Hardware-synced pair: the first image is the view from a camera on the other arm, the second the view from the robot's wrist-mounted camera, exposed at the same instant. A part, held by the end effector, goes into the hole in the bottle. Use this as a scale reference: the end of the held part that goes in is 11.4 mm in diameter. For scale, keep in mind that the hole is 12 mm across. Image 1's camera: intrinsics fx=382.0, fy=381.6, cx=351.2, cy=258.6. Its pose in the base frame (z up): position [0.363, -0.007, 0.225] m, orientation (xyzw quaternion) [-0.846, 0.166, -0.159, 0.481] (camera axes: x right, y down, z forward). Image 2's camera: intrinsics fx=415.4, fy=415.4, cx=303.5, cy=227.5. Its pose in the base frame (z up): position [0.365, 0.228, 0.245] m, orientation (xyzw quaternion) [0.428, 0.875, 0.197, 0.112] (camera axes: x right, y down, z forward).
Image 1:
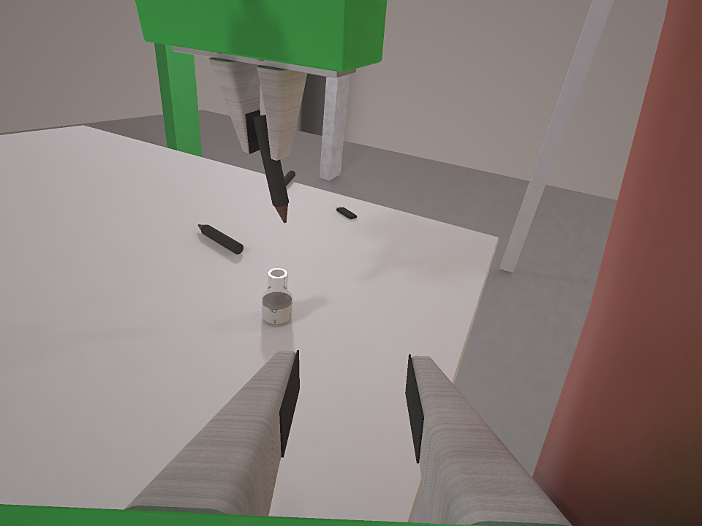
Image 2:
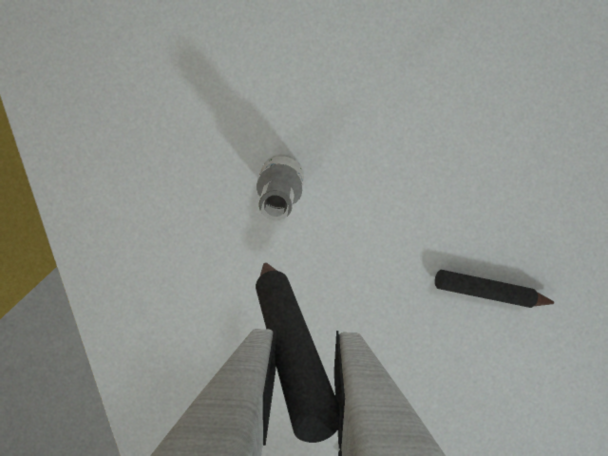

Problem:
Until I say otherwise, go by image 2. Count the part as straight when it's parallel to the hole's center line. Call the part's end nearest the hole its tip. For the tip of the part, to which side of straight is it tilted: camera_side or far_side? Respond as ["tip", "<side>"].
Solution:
["tip", "far_side"]

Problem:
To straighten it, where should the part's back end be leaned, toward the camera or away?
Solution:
It should be leaned away from the camera.

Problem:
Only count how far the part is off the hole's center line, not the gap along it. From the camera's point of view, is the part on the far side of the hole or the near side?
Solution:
The far side
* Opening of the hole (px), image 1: [277, 273]
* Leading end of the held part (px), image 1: [285, 222]
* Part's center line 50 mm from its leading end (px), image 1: [271, 160]
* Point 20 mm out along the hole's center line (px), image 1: [278, 252]
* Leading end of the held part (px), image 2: [265, 264]
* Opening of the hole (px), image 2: [275, 206]
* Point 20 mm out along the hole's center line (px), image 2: [271, 222]
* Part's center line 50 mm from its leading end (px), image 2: [291, 341]
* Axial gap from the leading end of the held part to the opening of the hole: 45 mm
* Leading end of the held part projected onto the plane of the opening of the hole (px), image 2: [275, 220]
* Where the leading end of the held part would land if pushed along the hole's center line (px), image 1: [283, 269]

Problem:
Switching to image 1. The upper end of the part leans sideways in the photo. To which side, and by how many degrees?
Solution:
Left, 13°

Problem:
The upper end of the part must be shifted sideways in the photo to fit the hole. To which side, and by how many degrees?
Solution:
Right, 13°

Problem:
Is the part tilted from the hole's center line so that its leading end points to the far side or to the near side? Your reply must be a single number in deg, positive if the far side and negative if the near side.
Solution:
-9

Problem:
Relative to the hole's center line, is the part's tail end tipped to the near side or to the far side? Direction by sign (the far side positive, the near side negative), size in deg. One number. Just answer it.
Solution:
9
